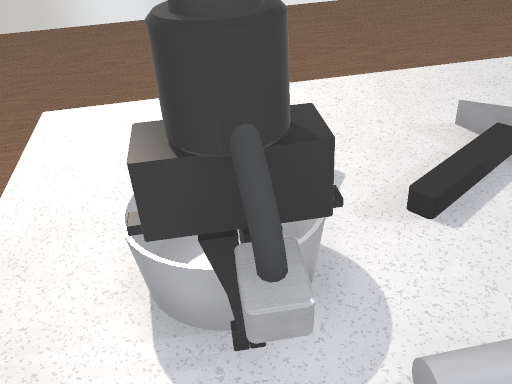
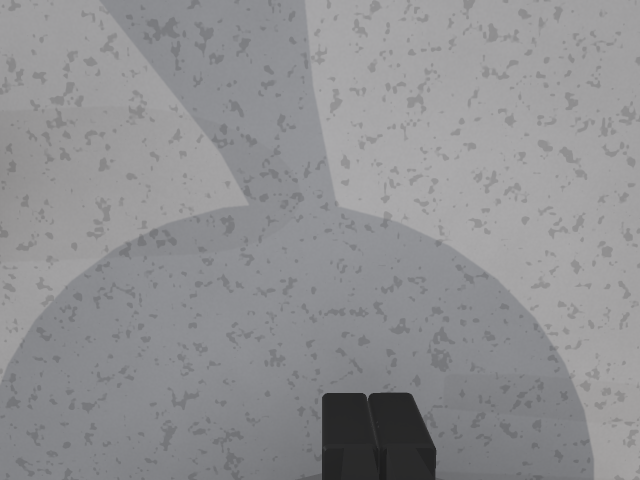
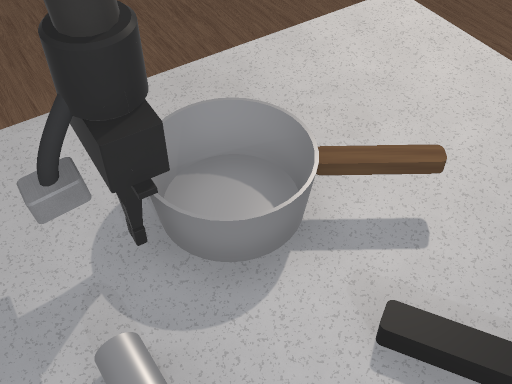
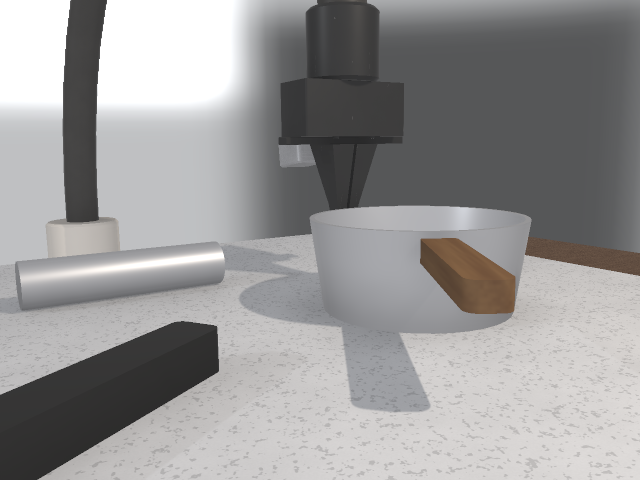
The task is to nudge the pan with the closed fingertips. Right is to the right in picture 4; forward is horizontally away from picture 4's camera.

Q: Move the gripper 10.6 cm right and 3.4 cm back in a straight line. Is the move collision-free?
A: No
